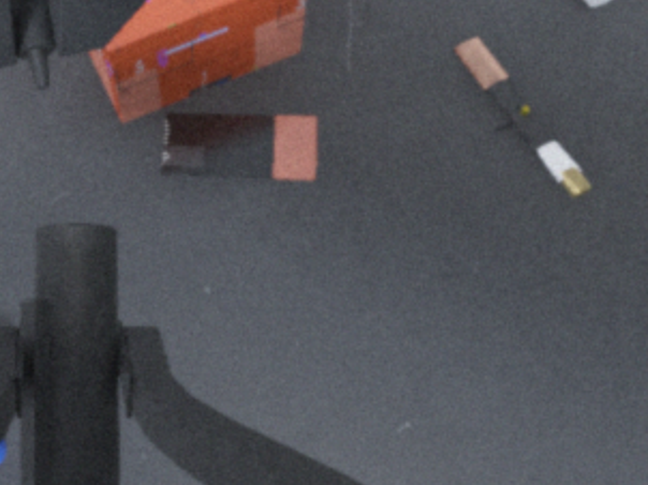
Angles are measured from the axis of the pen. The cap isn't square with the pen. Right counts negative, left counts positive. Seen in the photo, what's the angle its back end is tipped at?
11°
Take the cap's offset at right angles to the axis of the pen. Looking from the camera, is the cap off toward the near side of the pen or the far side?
Near side
